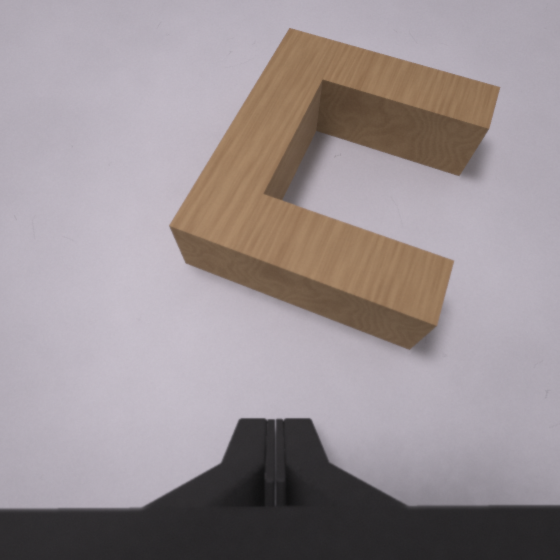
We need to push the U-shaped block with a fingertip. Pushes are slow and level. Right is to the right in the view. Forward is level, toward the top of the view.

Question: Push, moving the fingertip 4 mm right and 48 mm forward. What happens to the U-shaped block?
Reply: It slides along with almost no turn.

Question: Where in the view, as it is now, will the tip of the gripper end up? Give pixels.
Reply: (290, 262)
